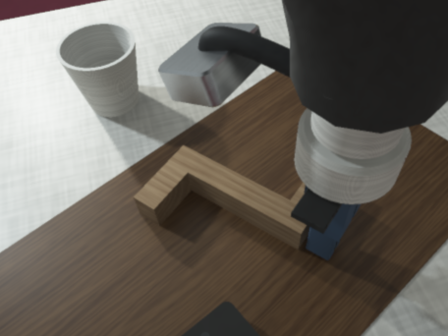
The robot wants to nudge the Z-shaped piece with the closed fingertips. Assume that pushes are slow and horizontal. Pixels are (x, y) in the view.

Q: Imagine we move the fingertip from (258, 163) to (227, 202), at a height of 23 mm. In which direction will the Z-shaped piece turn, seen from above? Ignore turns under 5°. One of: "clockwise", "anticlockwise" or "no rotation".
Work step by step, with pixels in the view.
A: In the view, it goes mostly down.
The center of mass is at (238, 195). Projected to the push's height, it's at (237, 189).
The push's line passes through the center of mass.
Pushing down, through the center of mass, slides it with almost no turn.
Answer: no rotation
